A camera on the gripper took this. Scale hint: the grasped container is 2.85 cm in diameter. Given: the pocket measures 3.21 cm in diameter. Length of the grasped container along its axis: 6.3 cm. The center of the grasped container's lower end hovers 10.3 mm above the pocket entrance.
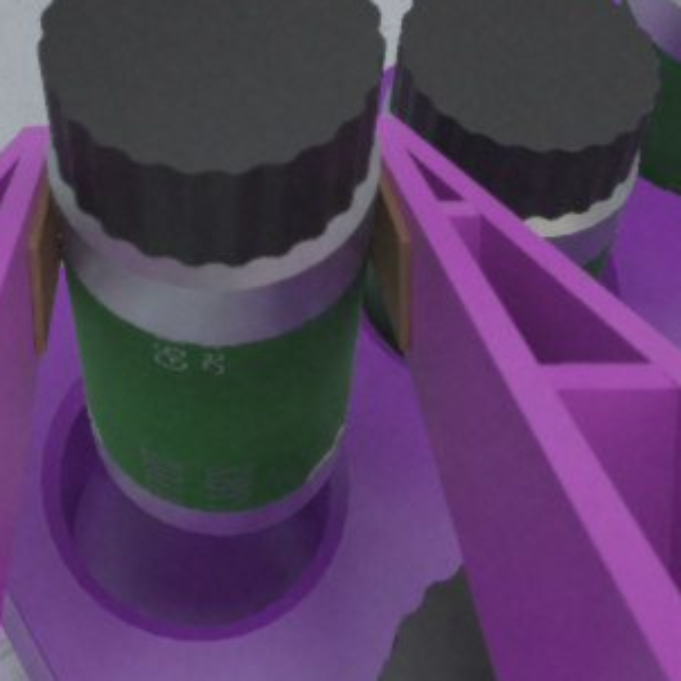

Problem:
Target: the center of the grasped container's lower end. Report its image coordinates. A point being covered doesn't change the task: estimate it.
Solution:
[216, 408]
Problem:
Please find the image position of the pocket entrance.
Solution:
[193, 468]
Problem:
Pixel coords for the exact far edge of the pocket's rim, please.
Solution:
[190, 339]
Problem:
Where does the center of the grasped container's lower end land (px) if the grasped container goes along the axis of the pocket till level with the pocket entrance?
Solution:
[217, 448]
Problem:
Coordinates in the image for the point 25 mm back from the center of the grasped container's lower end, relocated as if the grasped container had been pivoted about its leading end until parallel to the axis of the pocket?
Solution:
[214, 290]
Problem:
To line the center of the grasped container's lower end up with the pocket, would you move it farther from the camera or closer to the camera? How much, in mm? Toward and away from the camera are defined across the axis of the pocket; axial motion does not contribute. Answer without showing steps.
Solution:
2.3 mm closer
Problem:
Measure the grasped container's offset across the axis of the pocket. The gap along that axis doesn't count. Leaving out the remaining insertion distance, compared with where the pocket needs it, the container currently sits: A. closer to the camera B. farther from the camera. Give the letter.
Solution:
B
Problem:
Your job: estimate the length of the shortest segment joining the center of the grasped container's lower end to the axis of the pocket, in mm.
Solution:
3.7
